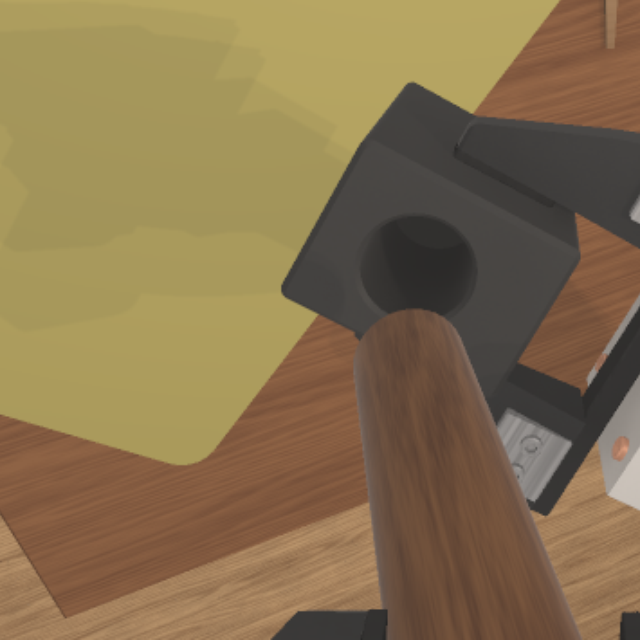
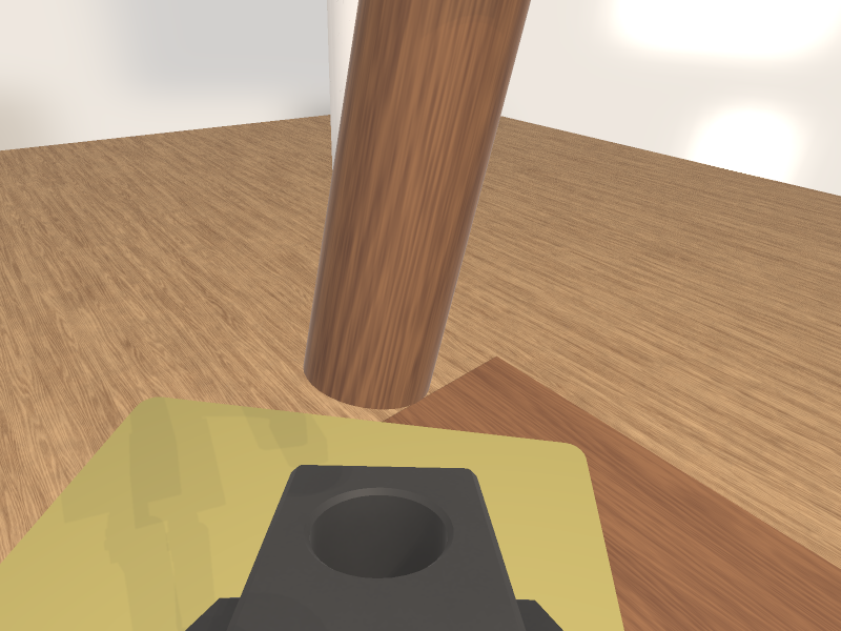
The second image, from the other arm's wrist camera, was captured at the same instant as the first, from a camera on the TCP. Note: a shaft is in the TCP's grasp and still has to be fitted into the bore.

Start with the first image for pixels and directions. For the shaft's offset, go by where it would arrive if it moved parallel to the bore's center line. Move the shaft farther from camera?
No
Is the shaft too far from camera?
Yes
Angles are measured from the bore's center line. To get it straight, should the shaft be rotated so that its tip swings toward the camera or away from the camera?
Toward the camera
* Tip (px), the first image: (409, 360)
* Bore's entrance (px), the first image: (416, 271)
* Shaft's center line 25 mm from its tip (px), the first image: (430, 441)
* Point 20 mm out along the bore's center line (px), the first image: (400, 317)
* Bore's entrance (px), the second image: (379, 526)
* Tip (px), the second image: (367, 372)
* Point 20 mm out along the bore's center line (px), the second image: (383, 409)
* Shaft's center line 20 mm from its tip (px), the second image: (395, 238)
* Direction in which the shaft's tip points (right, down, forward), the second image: [-0.22, 0.90, 0.37]
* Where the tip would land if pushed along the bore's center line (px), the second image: (362, 542)
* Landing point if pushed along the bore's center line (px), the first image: (429, 291)
